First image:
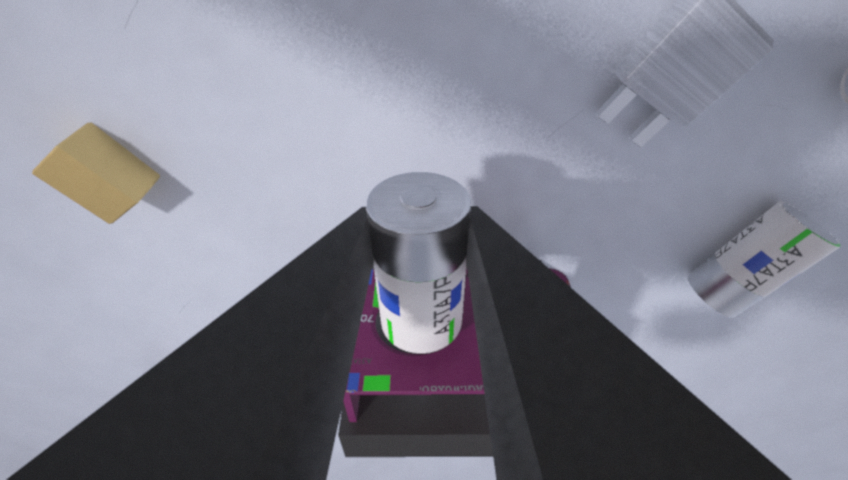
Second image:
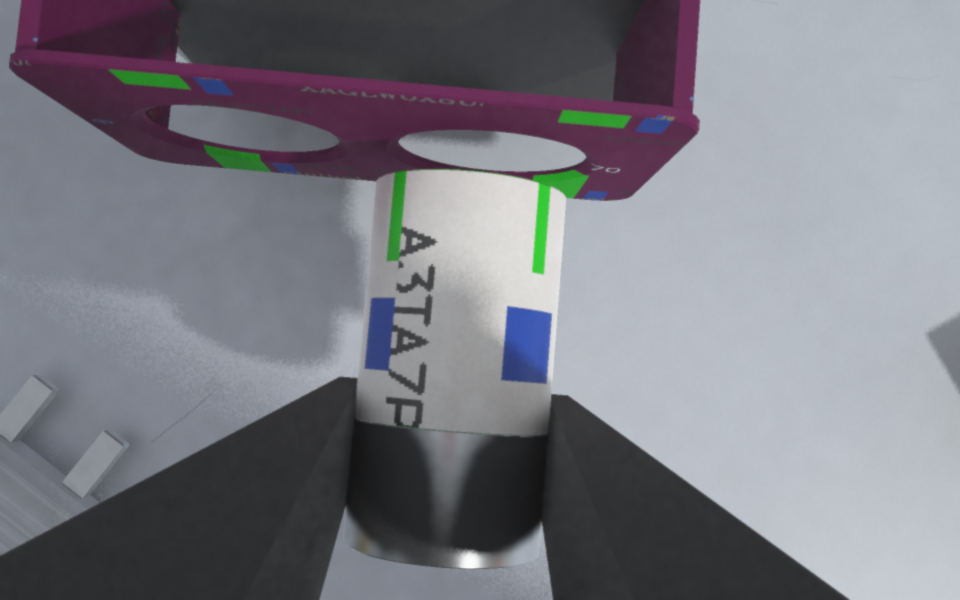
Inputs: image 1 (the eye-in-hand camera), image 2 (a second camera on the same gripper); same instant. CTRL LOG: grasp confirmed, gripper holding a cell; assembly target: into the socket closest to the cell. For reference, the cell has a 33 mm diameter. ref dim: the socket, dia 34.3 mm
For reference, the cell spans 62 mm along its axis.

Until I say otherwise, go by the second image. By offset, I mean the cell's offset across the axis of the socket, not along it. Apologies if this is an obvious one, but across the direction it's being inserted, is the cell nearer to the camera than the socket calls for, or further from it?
nearer
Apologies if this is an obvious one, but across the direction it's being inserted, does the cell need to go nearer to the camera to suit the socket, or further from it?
further
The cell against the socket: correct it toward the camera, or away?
away
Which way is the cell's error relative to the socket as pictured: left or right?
Left
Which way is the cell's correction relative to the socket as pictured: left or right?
Right
